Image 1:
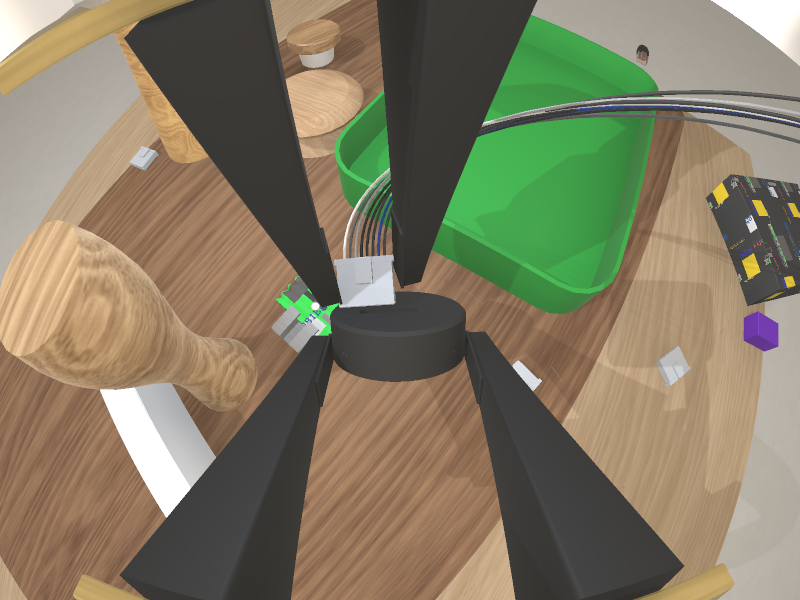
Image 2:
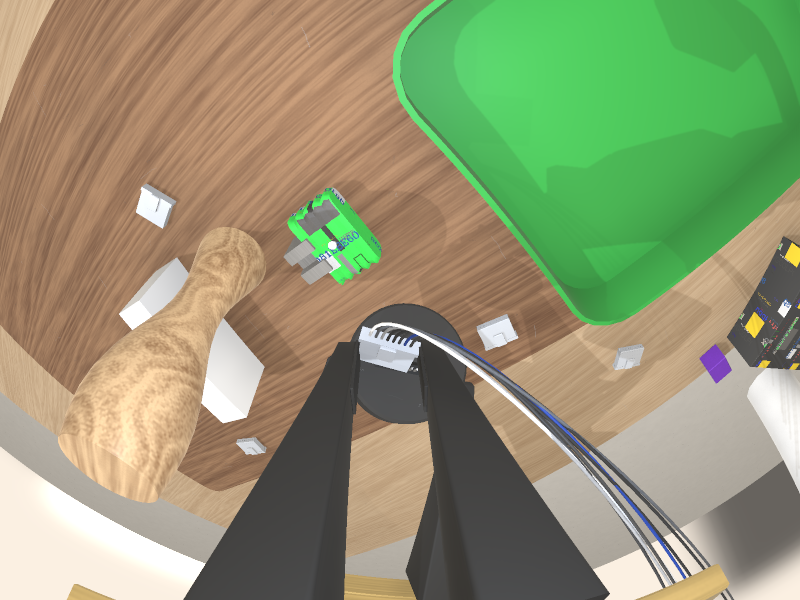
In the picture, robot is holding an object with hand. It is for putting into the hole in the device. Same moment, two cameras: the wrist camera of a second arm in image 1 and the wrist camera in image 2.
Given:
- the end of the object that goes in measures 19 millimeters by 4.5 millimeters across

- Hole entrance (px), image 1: (388, 310)
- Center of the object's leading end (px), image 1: (367, 305)
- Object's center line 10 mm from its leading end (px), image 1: (365, 276)
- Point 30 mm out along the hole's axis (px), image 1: (385, 222)
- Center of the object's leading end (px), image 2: (383, 360)
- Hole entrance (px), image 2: (400, 365)
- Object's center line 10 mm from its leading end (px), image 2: (387, 349)
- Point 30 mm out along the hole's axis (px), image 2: (419, 351)
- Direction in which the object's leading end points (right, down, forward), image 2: [-0.19, 0.54, 0.82]
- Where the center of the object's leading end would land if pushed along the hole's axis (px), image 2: (382, 361)
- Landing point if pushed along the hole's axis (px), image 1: (367, 310)
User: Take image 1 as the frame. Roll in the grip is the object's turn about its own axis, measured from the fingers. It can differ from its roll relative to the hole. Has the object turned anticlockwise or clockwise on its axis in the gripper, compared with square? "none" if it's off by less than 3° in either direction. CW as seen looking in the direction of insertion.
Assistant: Clockwise
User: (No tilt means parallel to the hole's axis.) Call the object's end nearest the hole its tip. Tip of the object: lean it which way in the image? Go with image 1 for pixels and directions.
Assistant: Left
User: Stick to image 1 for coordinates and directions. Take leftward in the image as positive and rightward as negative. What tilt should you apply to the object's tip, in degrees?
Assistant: 2°
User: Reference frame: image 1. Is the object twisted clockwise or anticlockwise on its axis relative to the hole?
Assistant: Clockwise
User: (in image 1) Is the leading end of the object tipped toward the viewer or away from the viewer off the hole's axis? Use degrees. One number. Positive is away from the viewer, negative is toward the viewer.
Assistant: -15
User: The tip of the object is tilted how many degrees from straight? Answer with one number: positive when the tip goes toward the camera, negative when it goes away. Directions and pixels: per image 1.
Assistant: +15°
